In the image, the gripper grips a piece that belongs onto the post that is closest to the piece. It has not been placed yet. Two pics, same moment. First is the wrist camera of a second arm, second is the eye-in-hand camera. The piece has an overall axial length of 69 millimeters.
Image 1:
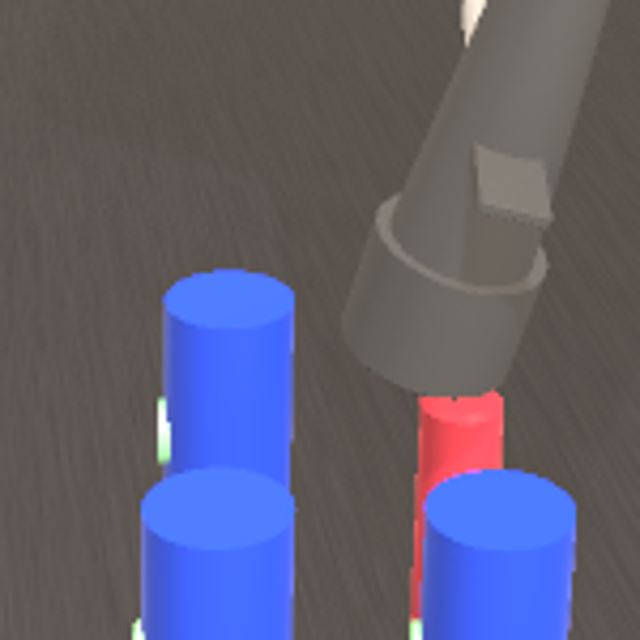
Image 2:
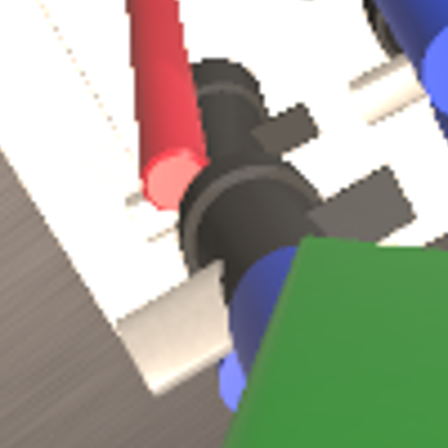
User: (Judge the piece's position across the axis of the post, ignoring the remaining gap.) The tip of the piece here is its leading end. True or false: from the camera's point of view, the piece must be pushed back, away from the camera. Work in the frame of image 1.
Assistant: True

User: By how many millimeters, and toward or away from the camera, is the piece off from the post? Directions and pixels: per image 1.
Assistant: 5.4 mm toward the camera.

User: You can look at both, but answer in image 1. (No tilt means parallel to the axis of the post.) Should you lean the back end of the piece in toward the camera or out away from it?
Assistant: away

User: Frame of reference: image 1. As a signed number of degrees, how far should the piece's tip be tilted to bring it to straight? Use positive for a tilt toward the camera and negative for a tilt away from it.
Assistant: +6.2°

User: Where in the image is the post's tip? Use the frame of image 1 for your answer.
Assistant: [462, 396]

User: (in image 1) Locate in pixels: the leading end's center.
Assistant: [423, 346]

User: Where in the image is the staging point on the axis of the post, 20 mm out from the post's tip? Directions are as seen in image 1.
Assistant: [474, 165]

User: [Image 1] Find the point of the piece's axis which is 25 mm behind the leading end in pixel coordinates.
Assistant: [524, 69]

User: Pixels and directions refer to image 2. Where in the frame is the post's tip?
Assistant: [176, 184]

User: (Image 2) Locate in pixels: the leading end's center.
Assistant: [248, 222]

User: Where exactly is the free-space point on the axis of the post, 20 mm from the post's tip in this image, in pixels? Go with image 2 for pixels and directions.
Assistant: [189, 285]

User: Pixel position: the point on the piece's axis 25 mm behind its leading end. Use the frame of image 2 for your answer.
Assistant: [281, 280]

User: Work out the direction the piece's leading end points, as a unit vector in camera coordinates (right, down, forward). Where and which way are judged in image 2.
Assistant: [-0.22, 0.01, 0.98]

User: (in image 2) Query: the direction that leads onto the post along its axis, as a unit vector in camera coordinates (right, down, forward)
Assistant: [-0.22, -0.26, 0.94]

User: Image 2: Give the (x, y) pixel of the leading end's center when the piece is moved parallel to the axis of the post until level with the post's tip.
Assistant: [241, 189]

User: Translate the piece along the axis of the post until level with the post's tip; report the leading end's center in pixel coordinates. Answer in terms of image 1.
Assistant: [420, 428]
